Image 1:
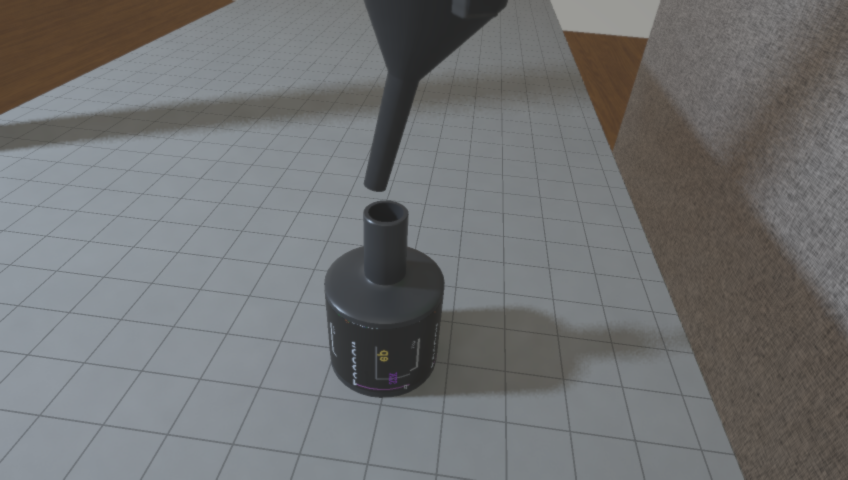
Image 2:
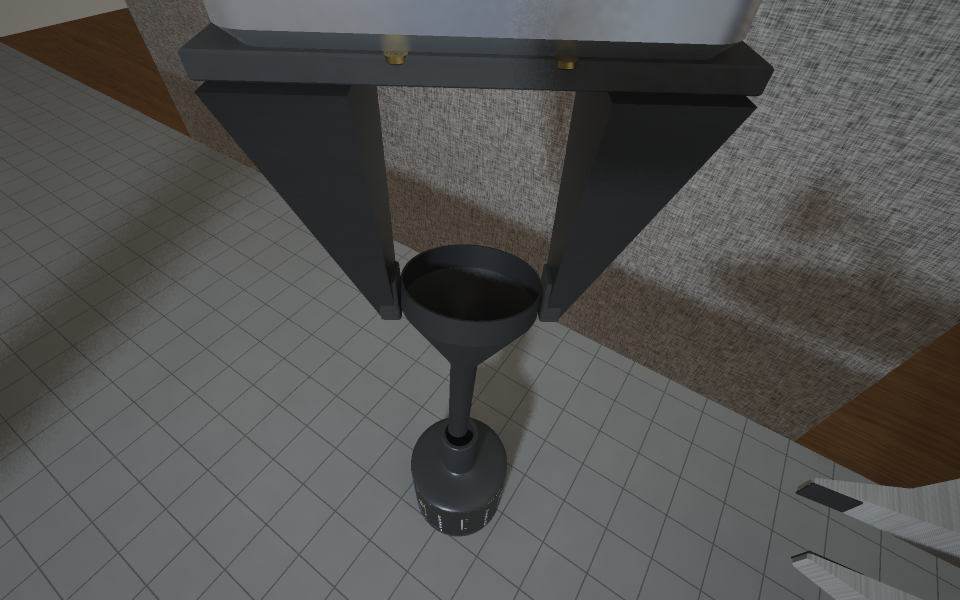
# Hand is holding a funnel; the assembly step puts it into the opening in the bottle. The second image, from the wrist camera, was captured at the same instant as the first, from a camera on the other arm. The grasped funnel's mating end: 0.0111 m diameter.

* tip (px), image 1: (374, 185)
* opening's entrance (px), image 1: (386, 212)
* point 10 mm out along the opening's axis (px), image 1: (386, 190)
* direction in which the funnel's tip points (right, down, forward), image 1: [-0.28, 0.80, 0.53]
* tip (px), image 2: (457, 429)
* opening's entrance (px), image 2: (459, 432)
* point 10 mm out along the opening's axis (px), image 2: (459, 423)
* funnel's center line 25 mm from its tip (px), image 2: (461, 392)
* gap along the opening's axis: 13 mm
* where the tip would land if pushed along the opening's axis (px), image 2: (457, 440)
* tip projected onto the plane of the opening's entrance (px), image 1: (375, 213)

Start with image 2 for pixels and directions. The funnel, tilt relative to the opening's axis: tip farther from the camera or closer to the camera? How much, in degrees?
13 degrees closer

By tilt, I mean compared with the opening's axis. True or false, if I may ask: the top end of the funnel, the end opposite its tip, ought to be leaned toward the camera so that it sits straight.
True

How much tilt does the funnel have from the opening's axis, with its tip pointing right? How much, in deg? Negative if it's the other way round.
-3

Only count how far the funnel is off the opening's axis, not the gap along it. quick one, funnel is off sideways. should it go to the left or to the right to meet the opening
to the right

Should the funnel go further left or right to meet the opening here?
right

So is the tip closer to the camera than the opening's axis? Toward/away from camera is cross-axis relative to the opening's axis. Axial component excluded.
yes
